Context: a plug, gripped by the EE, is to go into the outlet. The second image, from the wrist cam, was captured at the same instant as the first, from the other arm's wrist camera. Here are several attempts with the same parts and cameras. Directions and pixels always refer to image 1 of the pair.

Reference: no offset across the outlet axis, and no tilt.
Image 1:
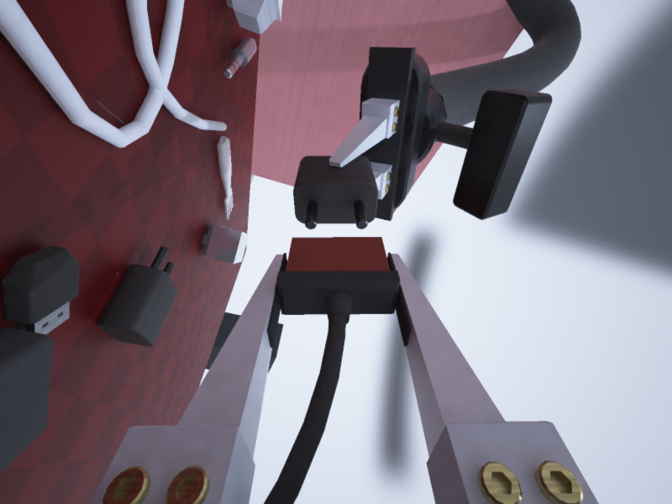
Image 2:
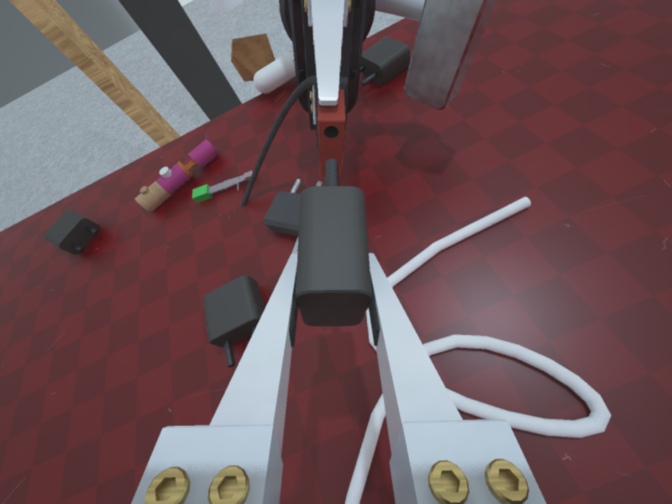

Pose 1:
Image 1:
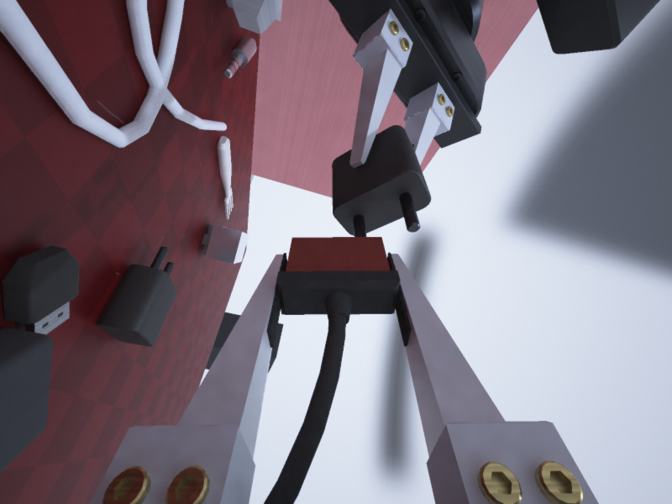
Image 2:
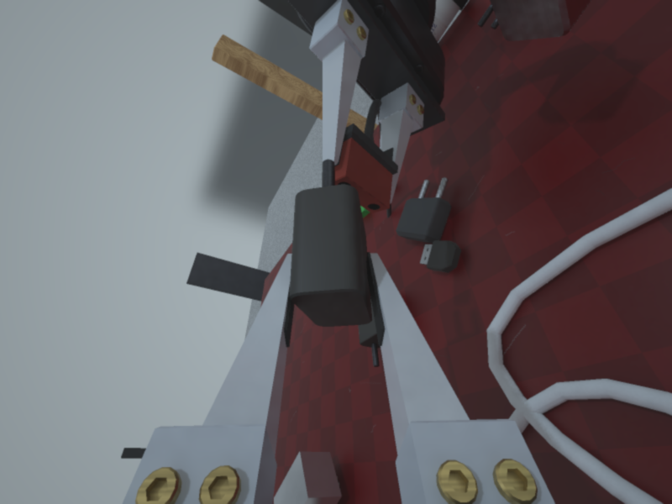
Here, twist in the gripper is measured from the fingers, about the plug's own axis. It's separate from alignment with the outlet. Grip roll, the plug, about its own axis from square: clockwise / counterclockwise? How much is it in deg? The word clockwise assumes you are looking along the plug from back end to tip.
counterclockwise, 12 deg
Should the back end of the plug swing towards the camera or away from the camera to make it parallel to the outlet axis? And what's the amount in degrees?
away, 12 deg
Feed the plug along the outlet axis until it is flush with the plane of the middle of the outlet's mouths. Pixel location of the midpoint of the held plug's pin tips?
(388, 244)
